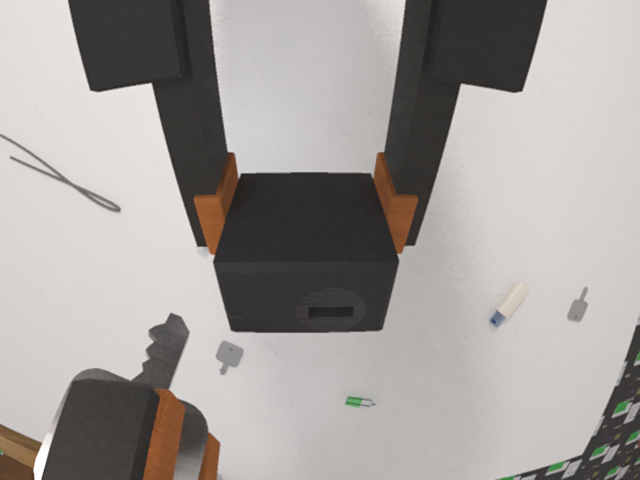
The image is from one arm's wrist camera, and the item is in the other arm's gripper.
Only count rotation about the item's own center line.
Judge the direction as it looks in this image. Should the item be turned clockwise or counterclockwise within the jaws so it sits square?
counterclockwise

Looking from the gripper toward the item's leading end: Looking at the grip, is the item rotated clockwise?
yes

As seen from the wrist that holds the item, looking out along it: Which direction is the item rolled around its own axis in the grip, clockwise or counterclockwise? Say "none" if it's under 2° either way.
clockwise
